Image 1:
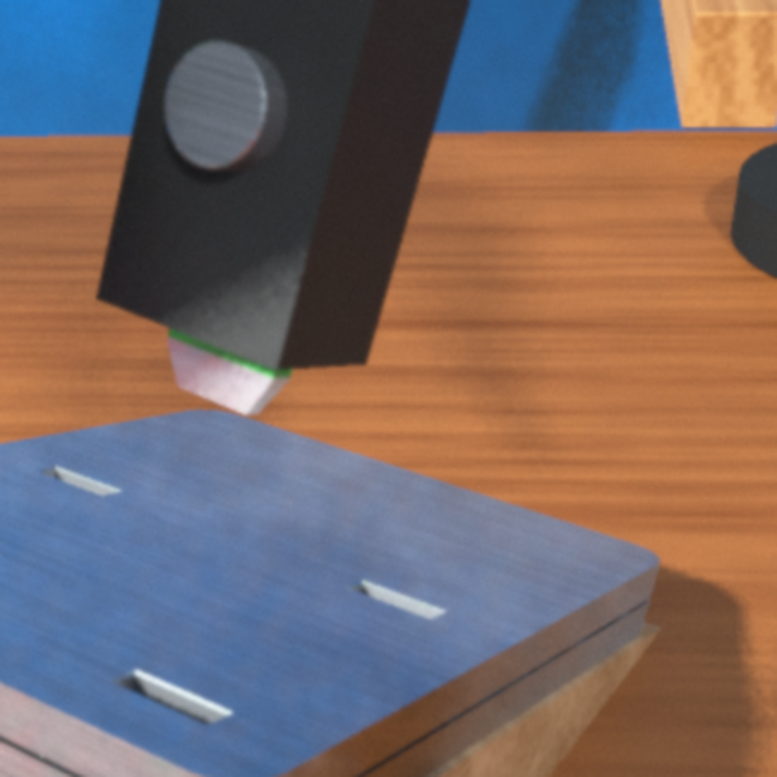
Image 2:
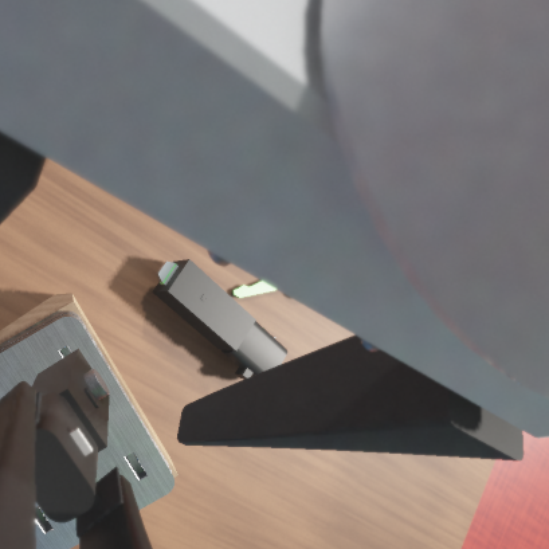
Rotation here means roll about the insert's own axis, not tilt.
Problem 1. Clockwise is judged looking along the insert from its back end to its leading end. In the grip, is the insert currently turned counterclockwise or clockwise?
clockwise
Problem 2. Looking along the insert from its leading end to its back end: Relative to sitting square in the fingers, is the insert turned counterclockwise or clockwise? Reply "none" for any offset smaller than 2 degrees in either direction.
counterclockwise
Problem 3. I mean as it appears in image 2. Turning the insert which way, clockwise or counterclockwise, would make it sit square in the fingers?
counterclockwise
